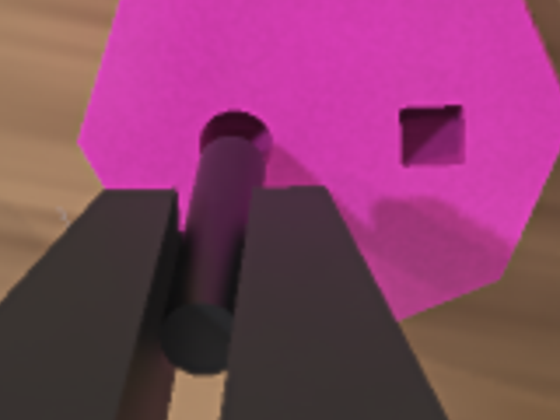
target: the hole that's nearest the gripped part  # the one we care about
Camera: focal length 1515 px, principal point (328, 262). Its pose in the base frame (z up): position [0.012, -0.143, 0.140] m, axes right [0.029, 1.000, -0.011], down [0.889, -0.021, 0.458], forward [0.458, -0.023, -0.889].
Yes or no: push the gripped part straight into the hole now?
Yes. It's lined up and straight, so push it straight in.

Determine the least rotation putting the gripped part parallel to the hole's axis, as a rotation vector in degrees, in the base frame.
[0, 0, 0]

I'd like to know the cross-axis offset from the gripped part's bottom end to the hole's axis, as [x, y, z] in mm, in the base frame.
[0.0, 0.0, 0.0]

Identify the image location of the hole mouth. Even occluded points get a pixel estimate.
(236, 145)

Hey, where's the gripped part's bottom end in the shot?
(232, 167)

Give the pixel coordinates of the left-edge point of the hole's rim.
(199, 138)

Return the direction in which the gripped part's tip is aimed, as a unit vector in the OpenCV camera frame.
[0.01, -0.46, 0.89]

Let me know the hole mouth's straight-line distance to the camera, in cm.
13.8 cm

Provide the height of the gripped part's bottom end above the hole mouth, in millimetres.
5 mm

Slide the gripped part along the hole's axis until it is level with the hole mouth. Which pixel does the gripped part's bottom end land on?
(236, 145)
